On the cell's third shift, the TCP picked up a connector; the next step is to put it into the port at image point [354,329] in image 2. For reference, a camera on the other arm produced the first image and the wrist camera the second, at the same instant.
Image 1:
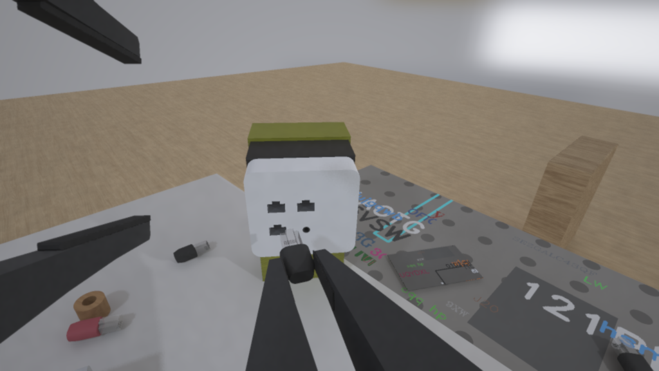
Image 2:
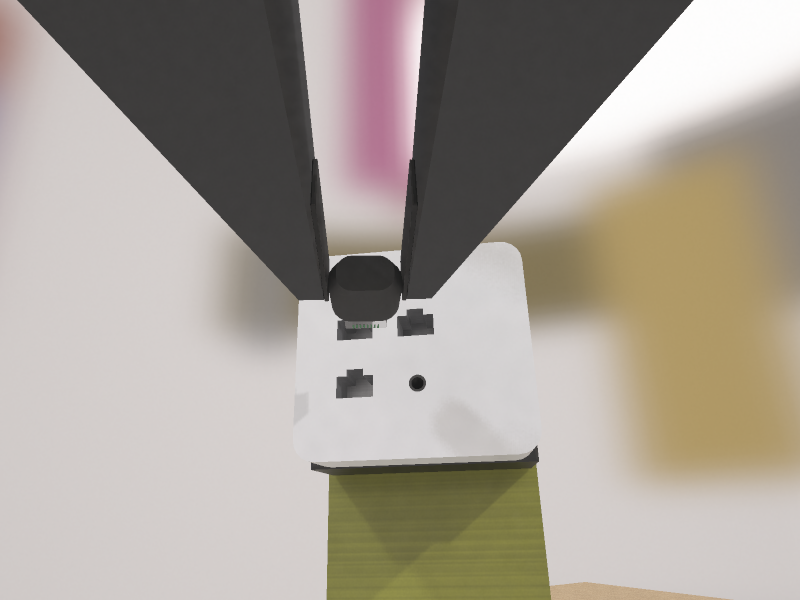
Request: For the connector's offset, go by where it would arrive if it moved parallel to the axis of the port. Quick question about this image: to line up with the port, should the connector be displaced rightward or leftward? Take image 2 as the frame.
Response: It should be displaced leftward.
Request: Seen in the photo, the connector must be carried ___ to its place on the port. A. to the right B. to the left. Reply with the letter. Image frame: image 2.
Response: B
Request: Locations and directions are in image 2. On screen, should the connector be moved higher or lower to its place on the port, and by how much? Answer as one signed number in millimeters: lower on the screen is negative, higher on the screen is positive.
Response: +4.8 mm
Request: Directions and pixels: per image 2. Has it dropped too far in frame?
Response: Yes
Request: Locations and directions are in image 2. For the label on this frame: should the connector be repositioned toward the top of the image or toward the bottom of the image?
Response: Top
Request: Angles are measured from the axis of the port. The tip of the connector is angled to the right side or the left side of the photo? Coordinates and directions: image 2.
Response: It is angled to the left side.
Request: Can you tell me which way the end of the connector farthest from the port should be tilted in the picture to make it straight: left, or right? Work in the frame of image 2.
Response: Left
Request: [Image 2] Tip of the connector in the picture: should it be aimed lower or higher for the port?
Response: lower
